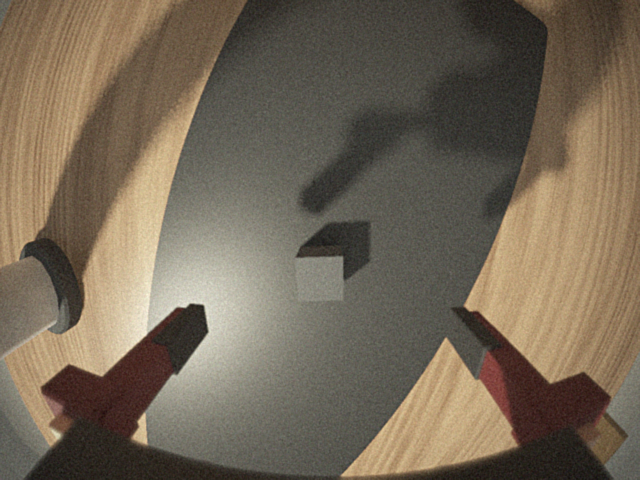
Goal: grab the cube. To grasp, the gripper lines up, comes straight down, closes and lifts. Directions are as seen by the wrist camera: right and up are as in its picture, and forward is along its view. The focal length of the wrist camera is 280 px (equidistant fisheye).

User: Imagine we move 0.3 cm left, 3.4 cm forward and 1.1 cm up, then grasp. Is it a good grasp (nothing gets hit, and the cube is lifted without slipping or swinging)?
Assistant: No

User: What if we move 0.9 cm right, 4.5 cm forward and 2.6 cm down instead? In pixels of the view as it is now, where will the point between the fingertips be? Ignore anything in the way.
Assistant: (341, 345)

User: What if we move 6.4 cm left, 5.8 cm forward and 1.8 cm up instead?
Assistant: (217, 263)
